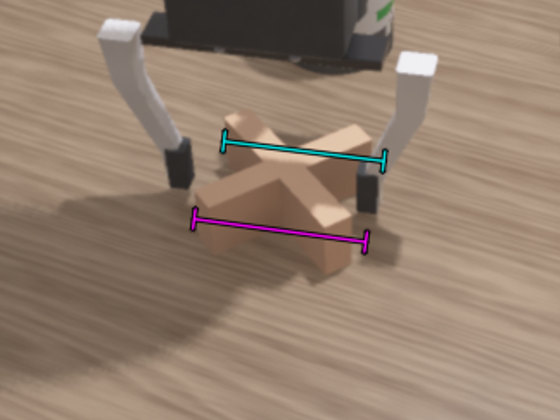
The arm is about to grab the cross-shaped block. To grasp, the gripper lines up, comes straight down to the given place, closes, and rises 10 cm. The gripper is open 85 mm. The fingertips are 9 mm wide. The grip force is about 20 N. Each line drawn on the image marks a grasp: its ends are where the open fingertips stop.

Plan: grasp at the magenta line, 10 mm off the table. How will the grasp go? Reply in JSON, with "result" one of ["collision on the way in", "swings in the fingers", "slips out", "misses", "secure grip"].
{"result": "secure grip"}
